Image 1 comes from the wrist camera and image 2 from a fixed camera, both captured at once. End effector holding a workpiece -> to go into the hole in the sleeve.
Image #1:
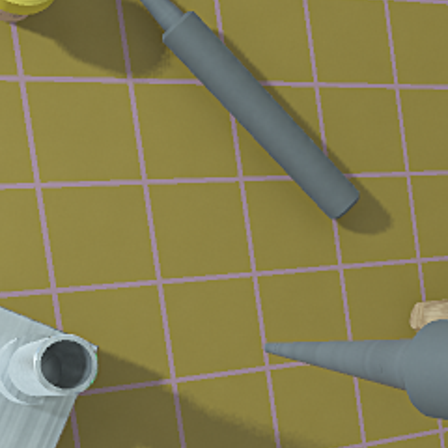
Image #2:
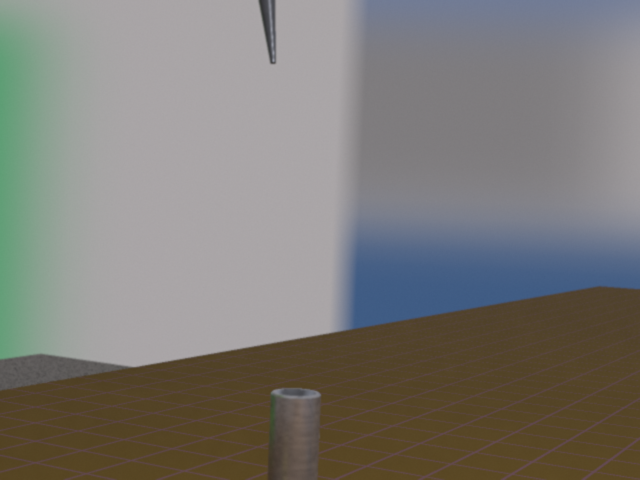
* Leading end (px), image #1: (267, 347)
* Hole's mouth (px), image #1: (66, 364)
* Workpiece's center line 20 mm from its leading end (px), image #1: (356, 358)
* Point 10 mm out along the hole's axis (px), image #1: (76, 362)
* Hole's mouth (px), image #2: (295, 392)
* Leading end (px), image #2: (273, 63)
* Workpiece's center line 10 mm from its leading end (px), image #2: (269, 27)
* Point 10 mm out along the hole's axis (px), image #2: (297, 354)
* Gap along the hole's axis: 86 mm
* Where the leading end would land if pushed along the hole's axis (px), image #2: (260, 385)
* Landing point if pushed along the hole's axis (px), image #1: (127, 365)
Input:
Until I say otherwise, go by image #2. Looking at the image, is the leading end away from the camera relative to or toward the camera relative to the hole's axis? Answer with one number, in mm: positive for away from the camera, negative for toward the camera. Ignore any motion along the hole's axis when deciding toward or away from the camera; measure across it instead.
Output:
+8
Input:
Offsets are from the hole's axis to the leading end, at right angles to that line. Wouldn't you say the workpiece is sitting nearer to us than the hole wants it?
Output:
No
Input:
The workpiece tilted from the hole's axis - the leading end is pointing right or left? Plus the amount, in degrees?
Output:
8° right
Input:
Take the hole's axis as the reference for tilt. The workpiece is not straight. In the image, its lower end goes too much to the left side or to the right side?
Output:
right
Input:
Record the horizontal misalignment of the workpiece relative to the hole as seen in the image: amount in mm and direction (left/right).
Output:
9 mm left
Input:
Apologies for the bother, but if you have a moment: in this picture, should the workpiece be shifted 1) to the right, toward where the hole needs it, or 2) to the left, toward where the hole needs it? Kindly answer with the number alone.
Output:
1
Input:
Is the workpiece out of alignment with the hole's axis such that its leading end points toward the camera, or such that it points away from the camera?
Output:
Toward
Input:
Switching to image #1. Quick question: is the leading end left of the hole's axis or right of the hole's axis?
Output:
Right
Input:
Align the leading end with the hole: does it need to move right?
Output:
No
